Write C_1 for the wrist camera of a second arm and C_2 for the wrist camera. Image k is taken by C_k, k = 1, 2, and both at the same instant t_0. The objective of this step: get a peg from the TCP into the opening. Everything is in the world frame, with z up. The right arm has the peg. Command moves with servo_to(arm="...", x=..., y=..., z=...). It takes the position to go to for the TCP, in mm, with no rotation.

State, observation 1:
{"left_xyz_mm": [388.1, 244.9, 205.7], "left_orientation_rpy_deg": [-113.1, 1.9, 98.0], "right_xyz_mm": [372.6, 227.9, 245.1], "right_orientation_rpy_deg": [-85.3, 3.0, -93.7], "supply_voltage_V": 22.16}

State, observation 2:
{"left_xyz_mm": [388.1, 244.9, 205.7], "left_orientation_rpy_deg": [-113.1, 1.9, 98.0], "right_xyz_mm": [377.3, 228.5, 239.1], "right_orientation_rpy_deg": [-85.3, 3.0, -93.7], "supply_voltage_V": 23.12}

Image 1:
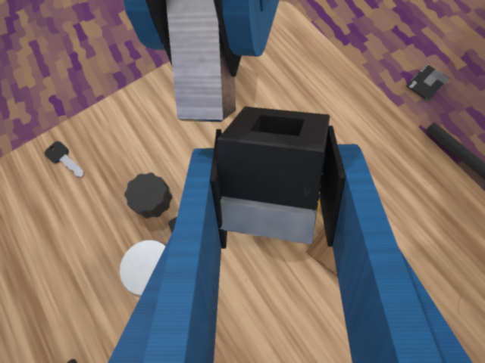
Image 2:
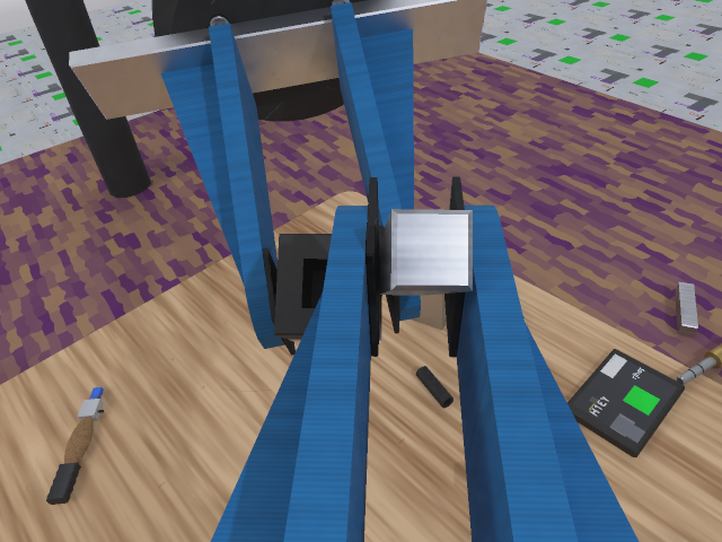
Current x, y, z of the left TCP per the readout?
[388.1, 244.9, 205.7]
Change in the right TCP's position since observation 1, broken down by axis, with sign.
[4.7, 0.6, -6.0]
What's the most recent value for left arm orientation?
[-113.1, 1.9, 98.0]
